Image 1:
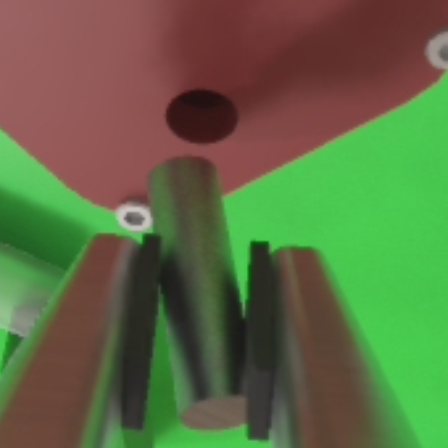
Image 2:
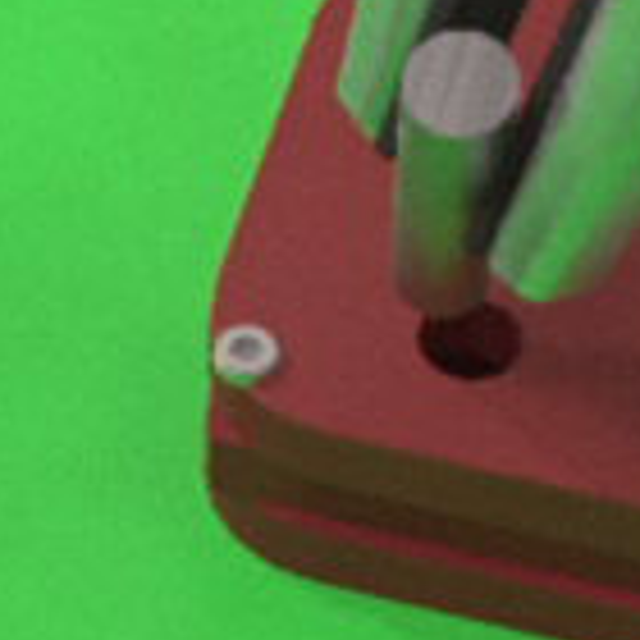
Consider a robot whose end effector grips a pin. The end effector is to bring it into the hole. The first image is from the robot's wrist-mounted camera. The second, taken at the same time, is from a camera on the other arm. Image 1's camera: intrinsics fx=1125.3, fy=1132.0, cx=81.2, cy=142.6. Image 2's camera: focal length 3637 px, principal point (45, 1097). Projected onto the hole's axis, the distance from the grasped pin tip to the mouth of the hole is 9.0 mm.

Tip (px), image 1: (181, 177)
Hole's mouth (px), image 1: (201, 117)
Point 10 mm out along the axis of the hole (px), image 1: (198, 168)
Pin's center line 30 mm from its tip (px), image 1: (216, 390)
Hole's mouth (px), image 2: (470, 338)
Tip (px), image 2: (442, 269)
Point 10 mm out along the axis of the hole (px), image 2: (480, 264)
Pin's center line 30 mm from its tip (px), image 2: (458, 101)
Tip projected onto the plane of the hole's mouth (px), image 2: (433, 336)
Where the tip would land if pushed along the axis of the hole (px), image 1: (185, 130)

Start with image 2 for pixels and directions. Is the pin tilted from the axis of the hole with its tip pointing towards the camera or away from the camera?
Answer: Away

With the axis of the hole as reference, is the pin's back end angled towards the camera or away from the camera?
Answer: Towards

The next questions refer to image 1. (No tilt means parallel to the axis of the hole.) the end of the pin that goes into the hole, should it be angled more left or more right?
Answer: right

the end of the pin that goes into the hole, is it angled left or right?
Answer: left
